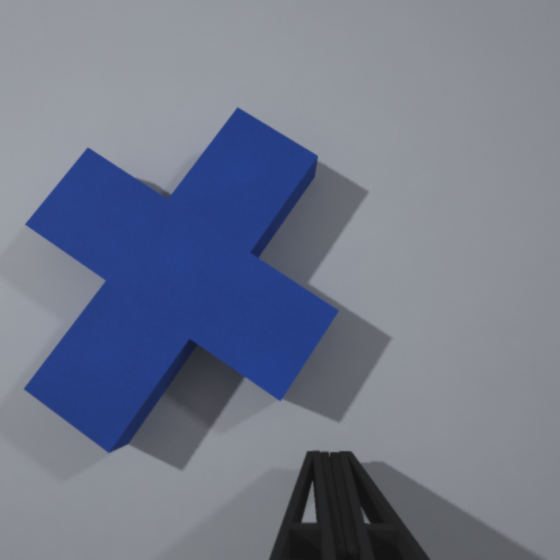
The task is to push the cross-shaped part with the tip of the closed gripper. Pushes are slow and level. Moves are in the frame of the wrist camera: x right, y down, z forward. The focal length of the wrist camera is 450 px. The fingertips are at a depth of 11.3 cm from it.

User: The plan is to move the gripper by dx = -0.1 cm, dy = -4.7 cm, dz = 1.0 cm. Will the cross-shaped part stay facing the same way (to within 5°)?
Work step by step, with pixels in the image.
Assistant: The push goes from [329, 463] to [320, 275].
In the image, it goes mostly up.
The center of mass is at [183, 272].
The push's line passes right of the center of mass.
Pushing up, right of the center of mass, turns it counterclockwise.
Answer: No

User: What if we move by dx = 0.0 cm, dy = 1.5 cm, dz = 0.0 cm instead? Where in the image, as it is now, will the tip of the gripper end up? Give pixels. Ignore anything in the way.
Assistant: [329, 524]

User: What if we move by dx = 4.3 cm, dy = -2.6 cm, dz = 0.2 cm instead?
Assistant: [495, 359]
